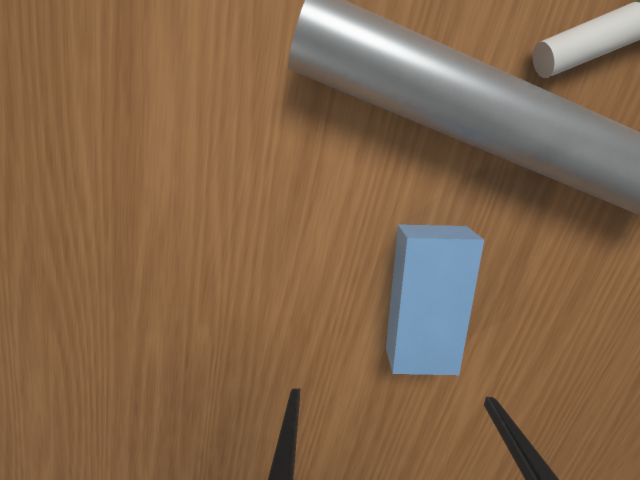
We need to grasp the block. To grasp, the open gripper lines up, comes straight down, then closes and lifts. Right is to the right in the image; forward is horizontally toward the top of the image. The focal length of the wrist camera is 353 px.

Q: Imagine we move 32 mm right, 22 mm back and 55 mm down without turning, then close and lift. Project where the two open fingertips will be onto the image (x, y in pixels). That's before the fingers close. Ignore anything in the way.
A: [365, 350] and [492, 356]

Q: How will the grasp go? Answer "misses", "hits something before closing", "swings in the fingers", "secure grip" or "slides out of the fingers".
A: misses
